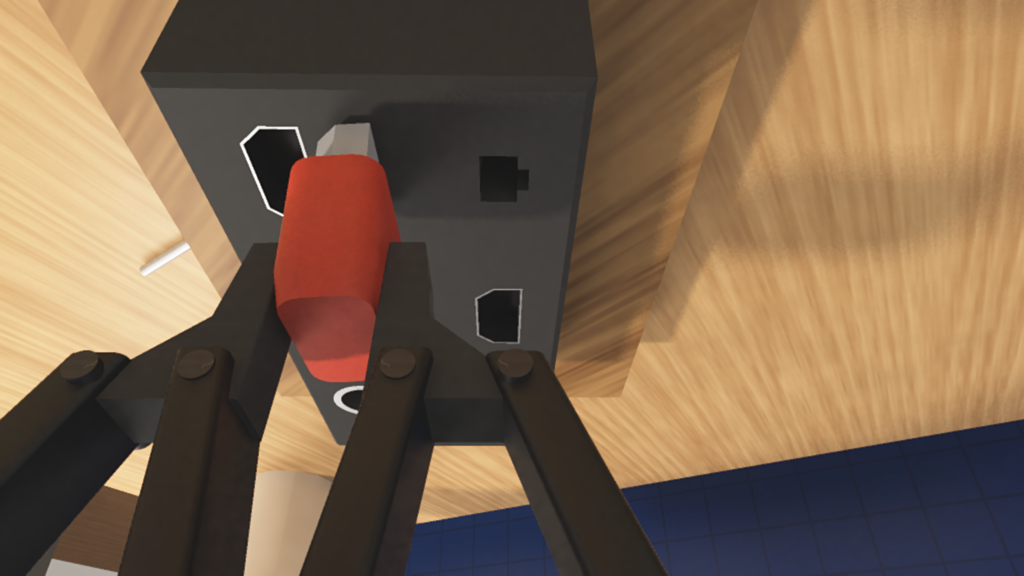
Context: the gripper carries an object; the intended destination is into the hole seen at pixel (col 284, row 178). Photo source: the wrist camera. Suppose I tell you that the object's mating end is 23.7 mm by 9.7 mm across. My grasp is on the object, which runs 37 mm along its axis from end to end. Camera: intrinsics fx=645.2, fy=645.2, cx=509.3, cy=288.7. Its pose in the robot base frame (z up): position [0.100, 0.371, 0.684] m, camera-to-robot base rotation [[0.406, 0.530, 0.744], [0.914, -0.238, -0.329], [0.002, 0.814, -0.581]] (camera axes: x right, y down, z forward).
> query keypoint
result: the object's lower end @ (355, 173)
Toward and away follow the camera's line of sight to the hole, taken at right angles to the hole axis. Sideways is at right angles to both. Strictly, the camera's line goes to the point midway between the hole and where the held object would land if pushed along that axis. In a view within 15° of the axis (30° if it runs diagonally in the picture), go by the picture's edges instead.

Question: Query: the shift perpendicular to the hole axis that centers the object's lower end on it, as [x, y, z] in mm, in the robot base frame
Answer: [-3.0, -14.6, 0.0]
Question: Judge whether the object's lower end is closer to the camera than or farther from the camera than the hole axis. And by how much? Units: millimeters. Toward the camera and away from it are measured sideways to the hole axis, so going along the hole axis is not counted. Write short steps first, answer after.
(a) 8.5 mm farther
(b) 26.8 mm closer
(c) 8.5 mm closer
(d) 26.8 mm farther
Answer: Tip at (355, 173), hole at (284, 178)
Gap along the axis ≈ 1.9 mm
Pushed straight in, it lands at (356, 165)
Its miss has a component of 30.8 px closer to the camera
Scale that way ≈ 3.63 px/mm
Offset = 30.8 / 3.63 = 8.5 mm
Final answer: c
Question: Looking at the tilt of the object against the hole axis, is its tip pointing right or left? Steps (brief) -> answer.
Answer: Tip at (355, 173)
30 mm back along its center line: (343, 306)
If it were straight, that would be at (329, 305)
The difference has a component of 13.1 px right
At about 6.42 px/mm, that's 13.1 / 6.42 = 2.0 mm
Its tail end leans asin(2.0 / 30) = 4° that way, so its tip points left
Final answer: left
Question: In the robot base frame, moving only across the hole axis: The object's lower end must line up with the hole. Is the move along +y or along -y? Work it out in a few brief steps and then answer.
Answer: Move right ≈ -12.3 mm, along [0.72, 0.69, 0.00]
Move farther from the camera ≈ 8.5 mm, along [0.69, -0.72, 0.00]
y: -12.3 × 0.69 + 8.5 × -0.72 = -14.6 mm
Final answer: -y
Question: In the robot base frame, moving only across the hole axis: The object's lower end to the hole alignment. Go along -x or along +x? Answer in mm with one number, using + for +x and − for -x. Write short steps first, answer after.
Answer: Move right ≈ -12.3 mm, along [0.72, 0.69, 0.00]
Move farther from the camera ≈ 8.5 mm, along [0.69, -0.72, 0.00]
x: -12.3 × 0.72 + 8.5 × 0.69 = -3.0 mm
Final answer: -3.0
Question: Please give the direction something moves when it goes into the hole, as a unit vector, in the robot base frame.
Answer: [0.00, 0.00, -1.00]
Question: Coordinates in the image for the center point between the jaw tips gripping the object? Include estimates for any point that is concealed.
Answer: (346, 267)
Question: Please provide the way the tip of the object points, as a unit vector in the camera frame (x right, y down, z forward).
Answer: [-0.07, -0.82, 0.57]
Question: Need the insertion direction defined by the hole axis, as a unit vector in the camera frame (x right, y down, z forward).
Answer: [0.00, -0.81, 0.58]
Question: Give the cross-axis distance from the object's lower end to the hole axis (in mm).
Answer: 14.9 mm
